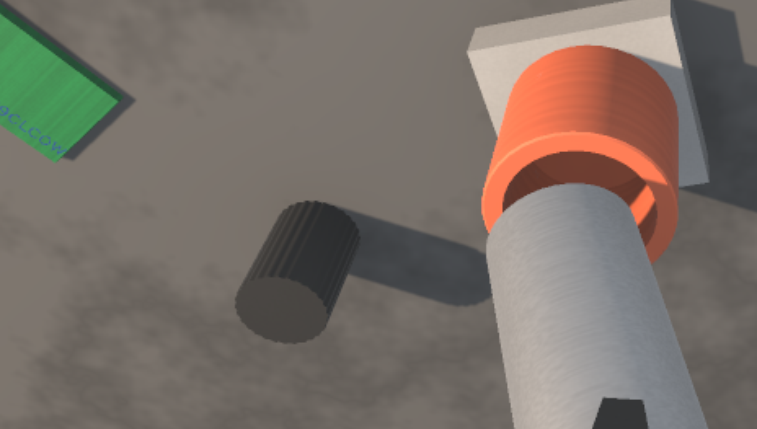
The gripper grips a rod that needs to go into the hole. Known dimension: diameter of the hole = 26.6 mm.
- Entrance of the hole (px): [579, 214]
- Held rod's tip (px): [562, 242]
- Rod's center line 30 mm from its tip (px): [599, 387]
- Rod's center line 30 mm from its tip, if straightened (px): [540, 383]
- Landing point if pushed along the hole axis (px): [565, 218]
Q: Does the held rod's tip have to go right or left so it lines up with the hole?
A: Right
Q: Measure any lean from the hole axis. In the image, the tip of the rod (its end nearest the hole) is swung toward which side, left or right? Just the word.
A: left
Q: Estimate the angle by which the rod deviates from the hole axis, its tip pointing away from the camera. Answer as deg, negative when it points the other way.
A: -1
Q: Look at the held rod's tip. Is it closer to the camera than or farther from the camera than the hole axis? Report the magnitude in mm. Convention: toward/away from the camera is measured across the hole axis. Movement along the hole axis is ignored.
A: Farther, 1 mm
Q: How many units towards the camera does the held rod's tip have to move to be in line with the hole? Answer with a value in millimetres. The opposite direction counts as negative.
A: 1
